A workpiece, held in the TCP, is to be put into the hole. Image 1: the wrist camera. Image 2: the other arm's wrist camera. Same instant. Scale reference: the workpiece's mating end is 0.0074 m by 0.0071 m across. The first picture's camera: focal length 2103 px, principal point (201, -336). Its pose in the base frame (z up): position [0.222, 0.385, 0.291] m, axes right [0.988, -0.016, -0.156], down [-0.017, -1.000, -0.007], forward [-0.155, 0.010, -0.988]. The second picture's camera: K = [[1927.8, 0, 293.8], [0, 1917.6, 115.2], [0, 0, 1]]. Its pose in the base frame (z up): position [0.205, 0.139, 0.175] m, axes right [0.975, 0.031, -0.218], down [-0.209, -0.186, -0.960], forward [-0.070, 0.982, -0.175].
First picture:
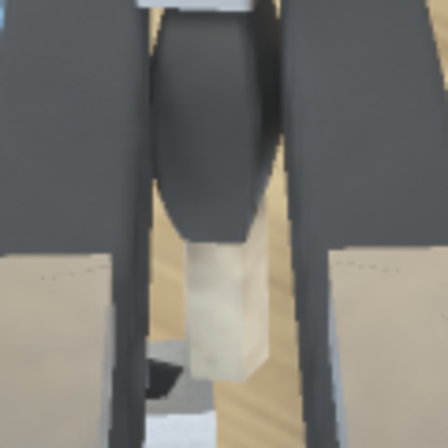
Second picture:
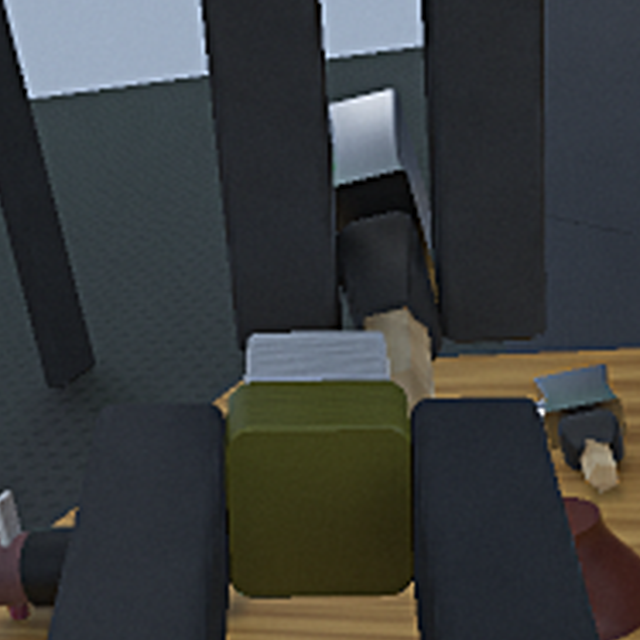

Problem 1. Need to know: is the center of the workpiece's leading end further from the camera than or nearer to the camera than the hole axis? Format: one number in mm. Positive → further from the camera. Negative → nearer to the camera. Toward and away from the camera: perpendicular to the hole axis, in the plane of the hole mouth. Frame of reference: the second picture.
1.0

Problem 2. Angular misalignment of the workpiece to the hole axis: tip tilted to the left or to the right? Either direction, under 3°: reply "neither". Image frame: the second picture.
neither

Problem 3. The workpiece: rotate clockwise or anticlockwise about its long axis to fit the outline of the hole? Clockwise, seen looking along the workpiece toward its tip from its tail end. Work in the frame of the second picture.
Anticlockwise

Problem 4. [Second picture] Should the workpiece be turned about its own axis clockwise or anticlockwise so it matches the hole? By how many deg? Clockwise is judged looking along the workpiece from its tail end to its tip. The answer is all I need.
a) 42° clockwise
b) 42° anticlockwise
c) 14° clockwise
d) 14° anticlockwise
d

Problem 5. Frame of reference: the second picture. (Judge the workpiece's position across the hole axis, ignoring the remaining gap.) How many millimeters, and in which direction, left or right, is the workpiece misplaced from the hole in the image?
8.1 mm, right

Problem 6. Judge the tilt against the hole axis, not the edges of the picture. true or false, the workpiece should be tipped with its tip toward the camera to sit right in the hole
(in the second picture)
true

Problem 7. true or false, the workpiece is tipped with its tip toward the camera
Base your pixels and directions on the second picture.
false
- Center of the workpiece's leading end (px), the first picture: (224, 362)
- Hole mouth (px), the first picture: (130, 378)
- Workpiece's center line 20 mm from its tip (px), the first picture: (219, 144)
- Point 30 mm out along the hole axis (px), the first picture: (117, 38)
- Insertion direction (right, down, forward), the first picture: [0.03, 0.99, 0.11]
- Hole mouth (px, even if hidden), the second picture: (317, 396)
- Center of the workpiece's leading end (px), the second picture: (397, 398)
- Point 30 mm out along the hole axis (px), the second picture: (315, 283)
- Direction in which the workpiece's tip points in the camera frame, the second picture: [-0.01, 0.37, -0.93]
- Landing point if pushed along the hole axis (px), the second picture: (398, 401)
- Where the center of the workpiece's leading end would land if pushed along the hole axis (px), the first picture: (224, 369)
